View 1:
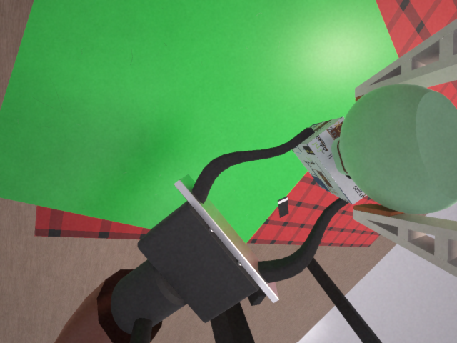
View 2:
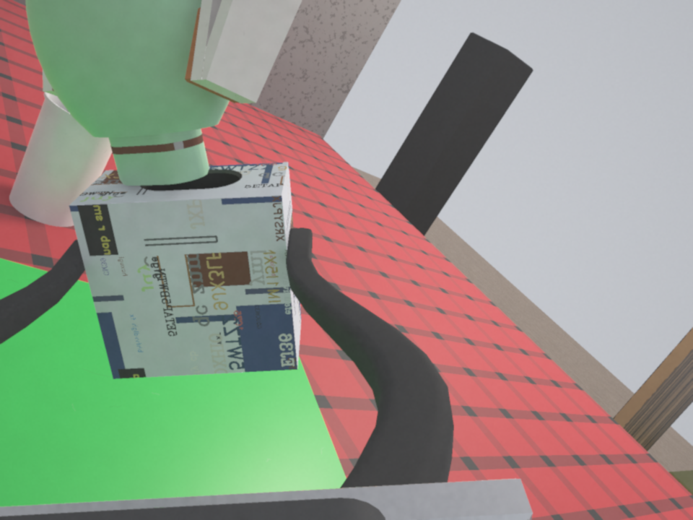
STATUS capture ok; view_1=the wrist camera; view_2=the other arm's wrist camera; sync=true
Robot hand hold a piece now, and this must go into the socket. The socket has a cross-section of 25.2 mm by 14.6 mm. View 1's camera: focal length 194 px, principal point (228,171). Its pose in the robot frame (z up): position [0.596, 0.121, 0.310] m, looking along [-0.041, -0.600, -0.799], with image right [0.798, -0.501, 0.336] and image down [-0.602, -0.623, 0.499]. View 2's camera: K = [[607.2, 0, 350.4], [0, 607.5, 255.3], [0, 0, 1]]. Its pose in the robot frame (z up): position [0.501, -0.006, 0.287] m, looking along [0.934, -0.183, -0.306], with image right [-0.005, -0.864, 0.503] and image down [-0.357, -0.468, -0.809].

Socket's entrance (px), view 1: (351,161)
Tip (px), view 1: (344,155)
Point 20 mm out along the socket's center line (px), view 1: (372,164)
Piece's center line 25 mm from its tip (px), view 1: (371,153)
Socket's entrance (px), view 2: (191,179)
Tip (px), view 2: (165,177)
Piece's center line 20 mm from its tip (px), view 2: (146,99)
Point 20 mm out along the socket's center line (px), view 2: (179,103)
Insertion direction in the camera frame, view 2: [0.04, 0.90, 0.44]
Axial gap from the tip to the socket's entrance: 1.5 mm
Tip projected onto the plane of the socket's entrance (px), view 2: (166,183)
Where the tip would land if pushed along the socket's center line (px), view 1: (342,155)

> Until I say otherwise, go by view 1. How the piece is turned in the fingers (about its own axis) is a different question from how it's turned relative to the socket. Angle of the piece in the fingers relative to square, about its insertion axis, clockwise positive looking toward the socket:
-16°

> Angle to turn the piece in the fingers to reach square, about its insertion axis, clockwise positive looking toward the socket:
+16°

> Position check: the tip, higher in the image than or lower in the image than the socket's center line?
Higher

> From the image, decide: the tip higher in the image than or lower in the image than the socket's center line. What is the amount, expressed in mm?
2.6 mm higher

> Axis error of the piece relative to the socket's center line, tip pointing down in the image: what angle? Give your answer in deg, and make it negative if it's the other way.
7

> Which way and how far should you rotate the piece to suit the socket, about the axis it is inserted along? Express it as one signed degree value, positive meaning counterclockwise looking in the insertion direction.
+22°

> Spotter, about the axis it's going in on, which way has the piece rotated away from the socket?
Clockwise

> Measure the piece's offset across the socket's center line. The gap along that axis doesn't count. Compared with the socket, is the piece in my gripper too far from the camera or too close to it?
It's too close to the camera.

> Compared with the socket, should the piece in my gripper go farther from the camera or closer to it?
It should go farther from the camera.
